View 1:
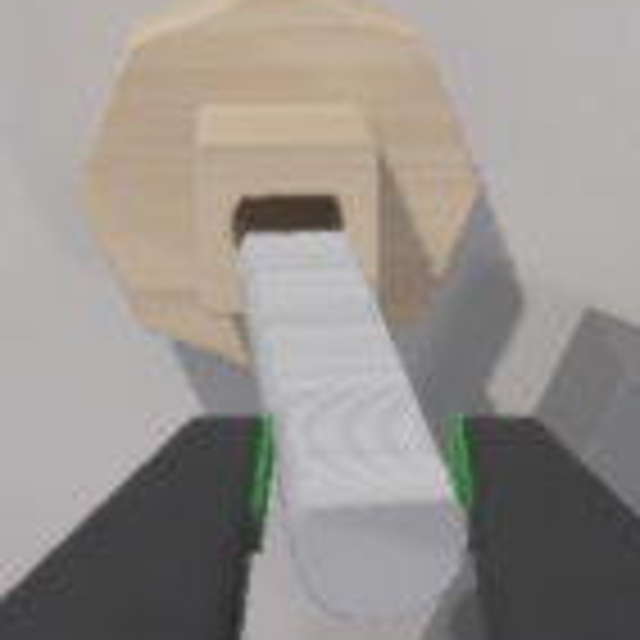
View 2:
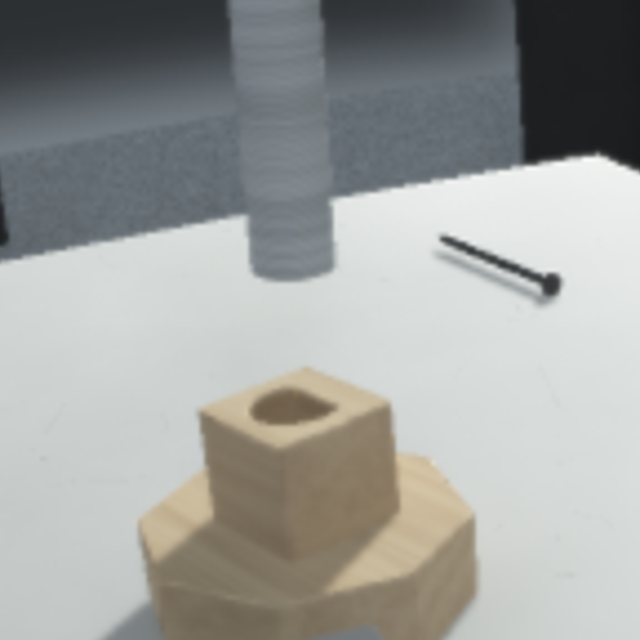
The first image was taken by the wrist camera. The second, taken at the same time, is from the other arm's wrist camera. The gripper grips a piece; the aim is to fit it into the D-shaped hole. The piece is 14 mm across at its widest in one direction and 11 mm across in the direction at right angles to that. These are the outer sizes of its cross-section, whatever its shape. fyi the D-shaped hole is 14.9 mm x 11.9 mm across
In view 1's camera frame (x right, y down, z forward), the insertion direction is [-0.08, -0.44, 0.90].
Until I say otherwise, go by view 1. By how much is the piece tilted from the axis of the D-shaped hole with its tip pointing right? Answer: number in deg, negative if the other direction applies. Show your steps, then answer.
Tip at x=296, y=264
50 mm back along its center line: x=353, y=451
If it were straight, that would be at x=320, y=451
The difference has a component of 32.8 px right
At about 11.44 px/mm, that's 32.8 / 11.44 = 2.9 mm
Its back end leans asin(2.9 / 50) = 3° that way, so its tip points left
So: -3

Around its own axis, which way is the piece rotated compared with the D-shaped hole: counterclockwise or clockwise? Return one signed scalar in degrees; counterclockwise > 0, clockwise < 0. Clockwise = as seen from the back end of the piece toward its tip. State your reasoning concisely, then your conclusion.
Across its tip, its midline runs from x=237, y=267 to x=355, y=261
Matched to the D-shaped hole, that would run from x=237, y=266 to x=355, y=262
So it's rolled about 0°
So: 0

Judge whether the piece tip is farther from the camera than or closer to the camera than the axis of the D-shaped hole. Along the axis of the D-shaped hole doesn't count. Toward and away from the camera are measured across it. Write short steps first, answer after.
View 1: tip at x=296, y=264, D-shaped hole at x=288, y=229
View 2: tip at x=294, y=266, D-shaped hole at x=293, y=404
Let g be the gap along the axis, d the offset away from view 1's camera, and s the offset to the right in view 1
s ≈ 0.5 mm
In view 1 it looks 4.1 mm out along the axis: 0.3 g + 0.95 d = 4.1
In view 2 it looks 21.7 mm out along the axis: 0.92 g - 0.26 d - 0.3 s = 21.7
Solving: g = 22.9 mm, d = -2.9 mm
So: Closer
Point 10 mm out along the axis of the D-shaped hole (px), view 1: x=291, y=254
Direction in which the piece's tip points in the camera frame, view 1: [-0.14, -0.44, 0.89]
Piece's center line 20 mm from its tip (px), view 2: x=285, y=145
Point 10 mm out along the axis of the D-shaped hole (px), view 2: x=286, y=348
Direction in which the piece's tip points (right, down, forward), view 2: [0.04, 0.89, 0.45]
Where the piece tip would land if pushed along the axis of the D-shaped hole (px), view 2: x=308, y=399
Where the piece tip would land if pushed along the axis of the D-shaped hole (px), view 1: x=289, y=207
